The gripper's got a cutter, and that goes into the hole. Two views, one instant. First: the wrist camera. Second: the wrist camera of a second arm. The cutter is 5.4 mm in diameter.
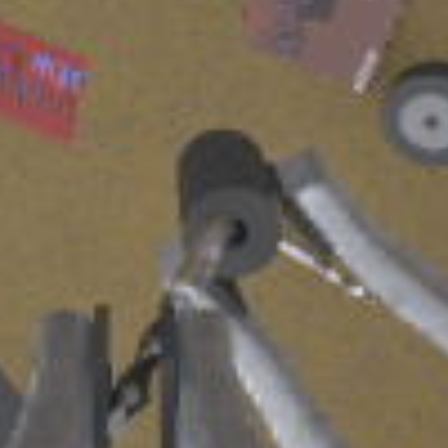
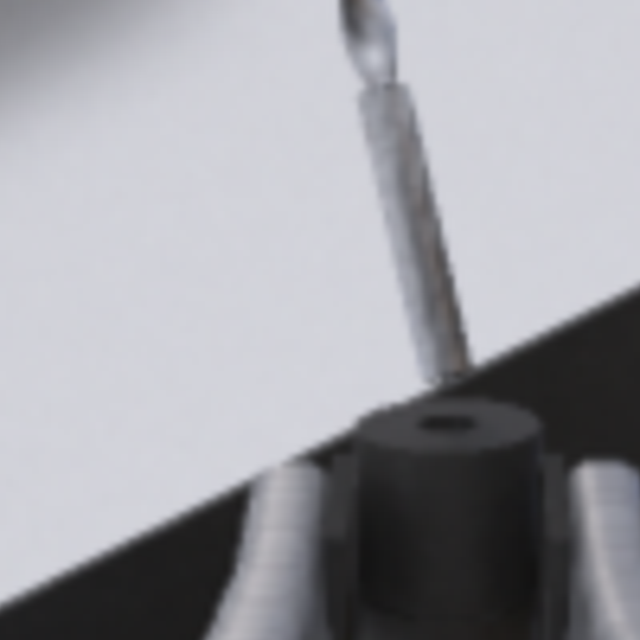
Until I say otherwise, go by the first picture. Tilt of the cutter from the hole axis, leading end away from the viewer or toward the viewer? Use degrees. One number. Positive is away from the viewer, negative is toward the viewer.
3
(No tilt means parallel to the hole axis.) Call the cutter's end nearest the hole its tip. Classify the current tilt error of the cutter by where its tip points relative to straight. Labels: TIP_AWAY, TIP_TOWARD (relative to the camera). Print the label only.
TIP_AWAY
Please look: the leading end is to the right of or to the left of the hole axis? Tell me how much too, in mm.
Left, 1.8 mm
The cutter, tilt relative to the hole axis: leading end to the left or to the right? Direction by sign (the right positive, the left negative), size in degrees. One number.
16
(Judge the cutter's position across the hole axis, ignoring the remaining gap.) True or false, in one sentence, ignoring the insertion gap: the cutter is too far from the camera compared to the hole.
False, it is not too far from the camera.
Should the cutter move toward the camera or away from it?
away
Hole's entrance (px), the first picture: (232, 234)
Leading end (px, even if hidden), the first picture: (220, 225)
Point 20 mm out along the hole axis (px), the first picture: (241, 286)
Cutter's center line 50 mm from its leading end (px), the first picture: (144, 371)
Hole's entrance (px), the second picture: (447, 423)
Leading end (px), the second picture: (448, 377)
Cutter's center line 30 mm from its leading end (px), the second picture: (378, 71)
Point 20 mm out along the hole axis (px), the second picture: (445, 217)
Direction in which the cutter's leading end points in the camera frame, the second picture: [0.22, 0.95, 0.19]
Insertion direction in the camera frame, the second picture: [0.01, 0.93, 0.37]
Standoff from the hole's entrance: 3.6 mm
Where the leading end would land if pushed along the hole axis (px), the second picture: (448, 412)
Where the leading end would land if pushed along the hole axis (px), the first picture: (219, 217)
